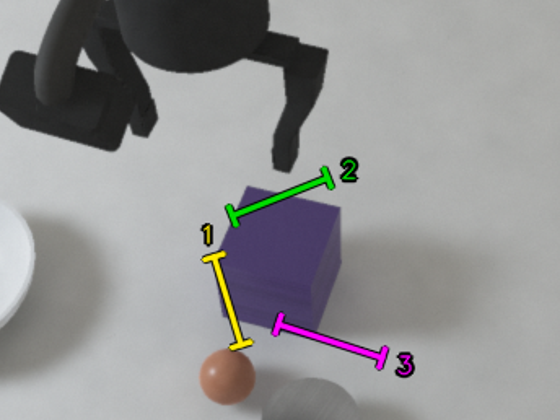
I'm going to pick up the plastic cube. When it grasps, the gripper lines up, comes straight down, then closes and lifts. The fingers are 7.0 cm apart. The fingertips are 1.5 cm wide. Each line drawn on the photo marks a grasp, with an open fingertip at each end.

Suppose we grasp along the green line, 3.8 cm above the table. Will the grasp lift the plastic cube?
No
